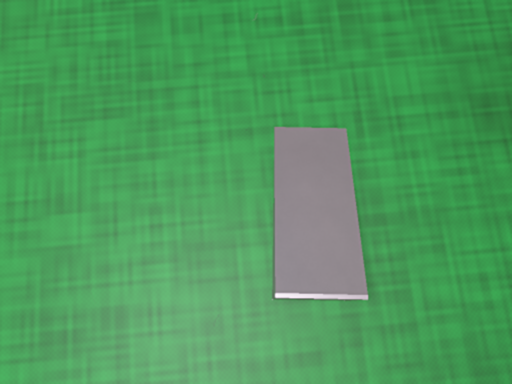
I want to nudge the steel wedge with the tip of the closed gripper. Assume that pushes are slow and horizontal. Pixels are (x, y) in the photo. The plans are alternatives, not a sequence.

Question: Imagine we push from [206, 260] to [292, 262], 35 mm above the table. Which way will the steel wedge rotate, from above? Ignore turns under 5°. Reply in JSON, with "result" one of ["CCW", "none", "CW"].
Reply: {"result": "CCW"}

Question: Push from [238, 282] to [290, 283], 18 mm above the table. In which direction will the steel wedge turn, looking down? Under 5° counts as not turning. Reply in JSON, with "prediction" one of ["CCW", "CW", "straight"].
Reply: {"prediction": "CCW"}

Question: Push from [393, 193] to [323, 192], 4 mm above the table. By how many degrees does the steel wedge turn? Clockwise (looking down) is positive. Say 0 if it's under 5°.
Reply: -22

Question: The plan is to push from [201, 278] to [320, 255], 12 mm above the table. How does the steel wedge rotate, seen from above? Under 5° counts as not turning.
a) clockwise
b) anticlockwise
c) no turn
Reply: b

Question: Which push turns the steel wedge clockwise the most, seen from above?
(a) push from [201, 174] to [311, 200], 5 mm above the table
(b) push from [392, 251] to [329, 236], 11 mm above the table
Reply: (a)
